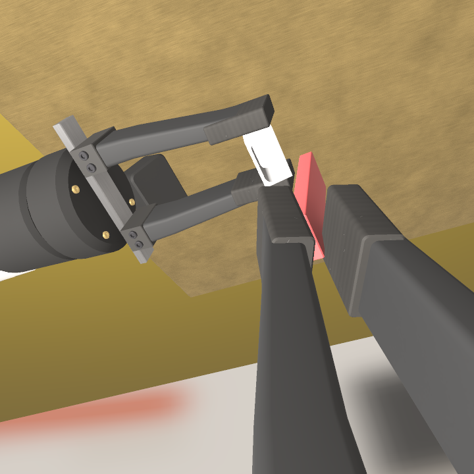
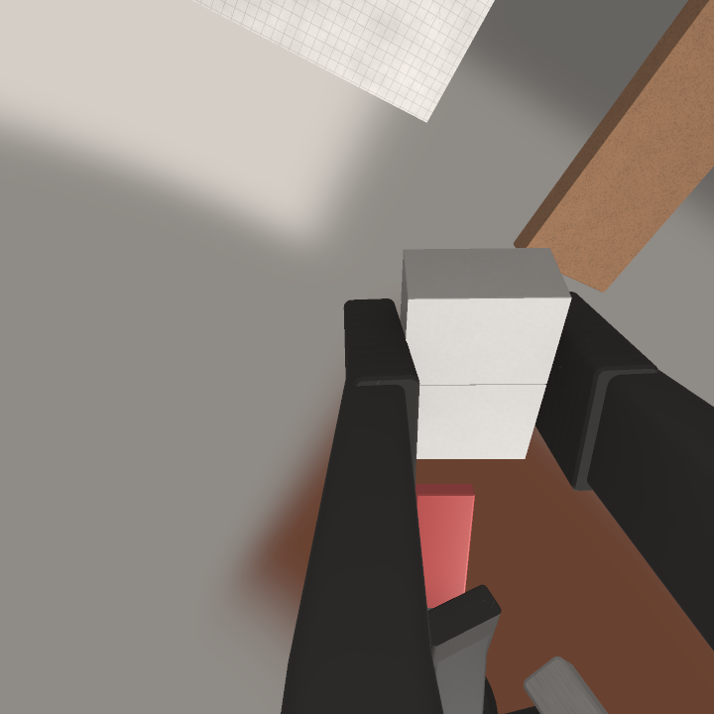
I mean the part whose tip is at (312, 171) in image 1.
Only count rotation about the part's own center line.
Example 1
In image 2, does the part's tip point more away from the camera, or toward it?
Toward
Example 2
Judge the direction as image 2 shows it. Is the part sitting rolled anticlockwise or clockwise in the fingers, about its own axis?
Clockwise
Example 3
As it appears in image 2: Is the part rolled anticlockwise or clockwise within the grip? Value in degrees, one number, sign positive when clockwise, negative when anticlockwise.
26.9
